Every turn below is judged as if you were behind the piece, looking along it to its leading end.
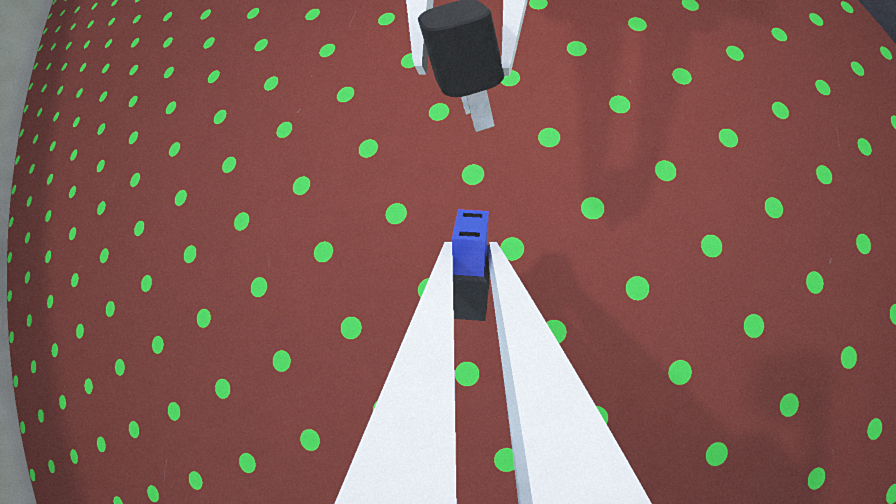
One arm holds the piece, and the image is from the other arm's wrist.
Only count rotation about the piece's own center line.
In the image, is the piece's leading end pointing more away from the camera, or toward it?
Away

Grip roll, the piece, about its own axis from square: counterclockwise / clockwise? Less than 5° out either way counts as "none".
Counterclockwise
